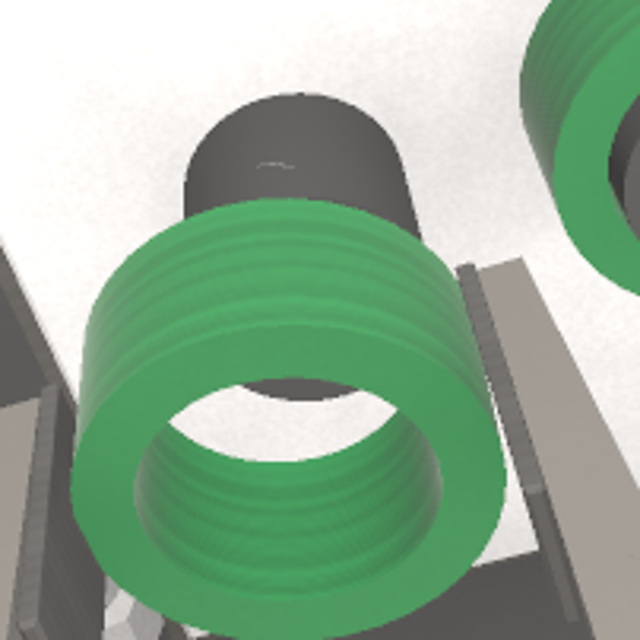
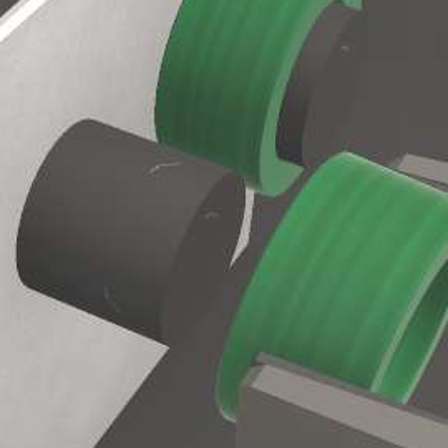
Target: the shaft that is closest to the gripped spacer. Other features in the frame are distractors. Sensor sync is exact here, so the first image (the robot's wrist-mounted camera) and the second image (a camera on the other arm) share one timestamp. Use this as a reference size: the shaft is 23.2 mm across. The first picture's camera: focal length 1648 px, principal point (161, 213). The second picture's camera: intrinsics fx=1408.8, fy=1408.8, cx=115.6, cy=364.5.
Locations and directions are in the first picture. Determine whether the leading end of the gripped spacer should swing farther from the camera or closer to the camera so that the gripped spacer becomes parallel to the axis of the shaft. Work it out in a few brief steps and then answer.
Leading end at (279, 359)
10 mm back along its center line: (283, 438)
If it were straight, that would be at (287, 433)
The difference has a component of 4.6 px farther from the camera
At about 9.53 px/mm, that's 4.6 / 9.53 = 0.5 mm
Its rear end leans asin(0.5 / 10) = 3° that way, so its leading end points closer to the camera
Answer: Farther

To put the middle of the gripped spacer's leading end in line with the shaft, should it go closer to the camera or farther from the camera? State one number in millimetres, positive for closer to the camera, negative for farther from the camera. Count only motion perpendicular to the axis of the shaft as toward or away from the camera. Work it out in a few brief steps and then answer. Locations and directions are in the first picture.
The first picture: leading end at (279, 359), shaft at (310, 304)
The second picture: leading end at (287, 286), shaft at (204, 260)
Let g be the gap along the axis, d the offset away from the first picture's camera, and s the offset to the right in the first picture
s ≈ -3.5 mm
In the first picture it looks 4.3 mm out along the axis: 0.58 g + 0.81 d + 0.02 s = 4.3
In the second picture it looks 10.2 mm out along the axis: 0.96 g + 0.16 d + 0.24 s = 10.2
Solving: g = 12.0 mm, d = -3.2 mm
Answer: -3.2

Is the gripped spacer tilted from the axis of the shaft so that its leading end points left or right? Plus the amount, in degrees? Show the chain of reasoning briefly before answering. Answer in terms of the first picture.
Leading end at (279, 359)
10 mm back along its center line: (283, 438)
If it were straight, that would be at (287, 433)
The difference has a component of 4.3 px left
At about 12.23 px/mm, that's 4.3 / 12.23 = 0.4 mm
Its rear end leans asin(0.4 / 10) = 2° that way, so its leading end points right
Answer: 2 degrees right
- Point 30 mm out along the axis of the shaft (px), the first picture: (344, 524)
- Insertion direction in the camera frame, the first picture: [-0.01, -0.53, 0.85]
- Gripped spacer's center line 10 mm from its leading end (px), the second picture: (363, 321)
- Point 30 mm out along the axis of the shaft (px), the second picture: (432, 349)
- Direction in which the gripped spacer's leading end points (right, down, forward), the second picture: [-0.85, -0.43, 0.32]
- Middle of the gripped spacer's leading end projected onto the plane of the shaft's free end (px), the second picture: (196, 251)
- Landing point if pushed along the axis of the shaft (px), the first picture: (269, 281)

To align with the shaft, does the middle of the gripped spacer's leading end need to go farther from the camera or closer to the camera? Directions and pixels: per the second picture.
Farther
